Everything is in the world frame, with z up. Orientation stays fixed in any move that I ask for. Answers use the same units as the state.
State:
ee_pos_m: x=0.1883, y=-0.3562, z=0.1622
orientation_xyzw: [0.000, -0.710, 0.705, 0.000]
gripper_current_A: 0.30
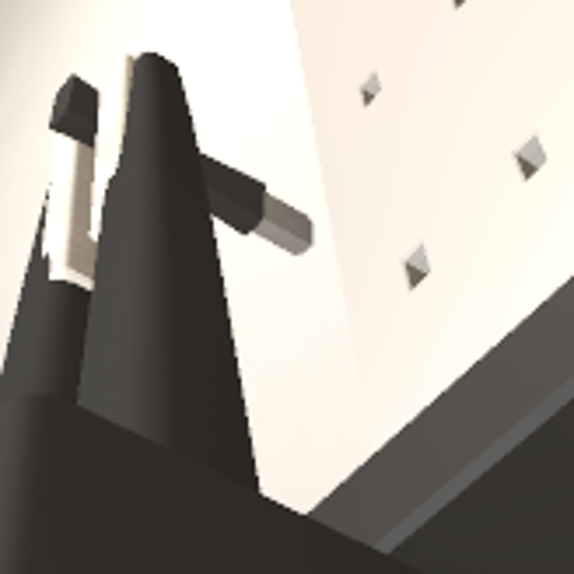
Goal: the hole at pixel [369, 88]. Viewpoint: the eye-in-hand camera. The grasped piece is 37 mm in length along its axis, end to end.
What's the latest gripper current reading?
0.30 A
